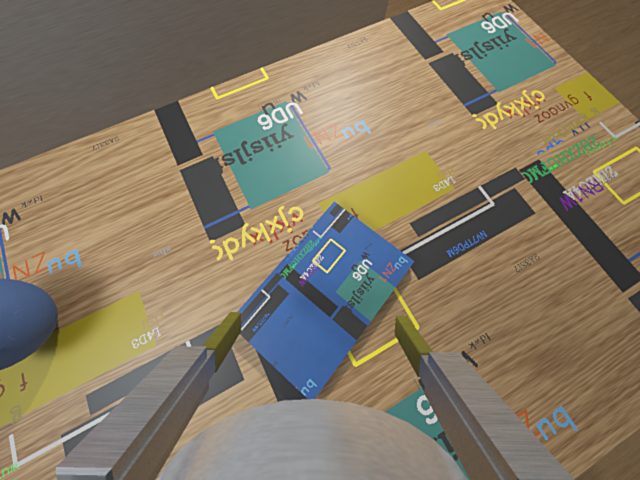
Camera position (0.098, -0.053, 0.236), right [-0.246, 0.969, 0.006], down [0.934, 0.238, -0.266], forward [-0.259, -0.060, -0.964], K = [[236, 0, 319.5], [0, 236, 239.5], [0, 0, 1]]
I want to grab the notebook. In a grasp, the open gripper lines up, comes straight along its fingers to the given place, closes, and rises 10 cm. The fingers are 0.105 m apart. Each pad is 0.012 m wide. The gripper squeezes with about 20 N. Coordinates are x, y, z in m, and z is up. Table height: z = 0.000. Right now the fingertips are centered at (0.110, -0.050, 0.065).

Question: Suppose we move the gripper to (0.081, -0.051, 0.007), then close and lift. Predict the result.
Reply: A finger hits the notebook on the way in.
